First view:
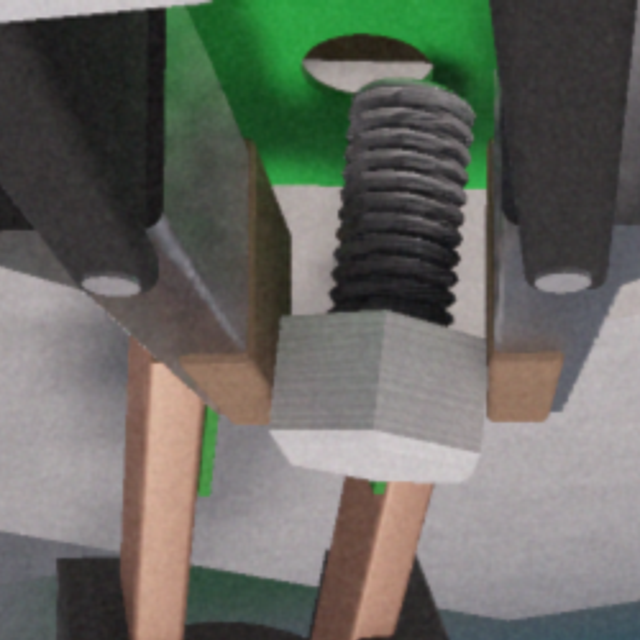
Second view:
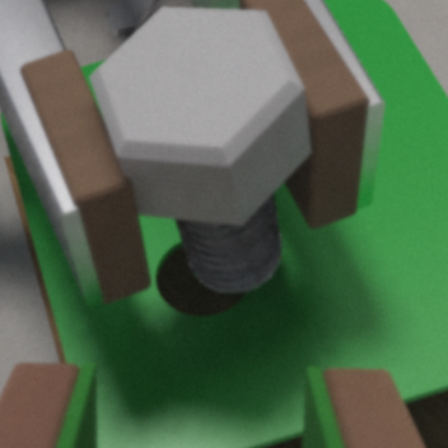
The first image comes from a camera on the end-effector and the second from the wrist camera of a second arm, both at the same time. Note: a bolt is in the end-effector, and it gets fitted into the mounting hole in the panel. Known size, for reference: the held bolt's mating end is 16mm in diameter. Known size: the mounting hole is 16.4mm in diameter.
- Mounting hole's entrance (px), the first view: (367, 71)
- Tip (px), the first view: (413, 106)
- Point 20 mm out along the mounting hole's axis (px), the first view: (366, 226)
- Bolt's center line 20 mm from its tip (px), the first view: (396, 263)
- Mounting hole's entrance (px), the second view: (203, 275)
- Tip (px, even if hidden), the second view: (235, 253)
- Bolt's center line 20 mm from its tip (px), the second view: (219, 186)
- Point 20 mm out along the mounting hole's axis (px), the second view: (194, 202)
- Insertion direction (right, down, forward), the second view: [0.11, 0.53, 0.84]
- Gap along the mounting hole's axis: 4.2 mm
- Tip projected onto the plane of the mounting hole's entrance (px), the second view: (236, 268)
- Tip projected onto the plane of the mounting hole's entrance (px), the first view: (413, 75)

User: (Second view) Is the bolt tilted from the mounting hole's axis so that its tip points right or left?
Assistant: Right

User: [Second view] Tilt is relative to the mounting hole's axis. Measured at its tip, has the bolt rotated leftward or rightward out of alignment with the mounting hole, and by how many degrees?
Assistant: Rightward, 5°

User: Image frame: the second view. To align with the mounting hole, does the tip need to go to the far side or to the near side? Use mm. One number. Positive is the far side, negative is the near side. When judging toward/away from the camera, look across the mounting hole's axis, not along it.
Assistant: -0.8

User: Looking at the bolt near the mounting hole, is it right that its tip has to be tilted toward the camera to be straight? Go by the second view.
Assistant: Yes

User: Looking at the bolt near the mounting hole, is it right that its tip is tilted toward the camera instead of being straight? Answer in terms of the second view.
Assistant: No

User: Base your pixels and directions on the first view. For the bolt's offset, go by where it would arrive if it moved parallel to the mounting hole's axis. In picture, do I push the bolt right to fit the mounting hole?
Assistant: No

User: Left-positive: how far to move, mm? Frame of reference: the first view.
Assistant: 5.7 mm
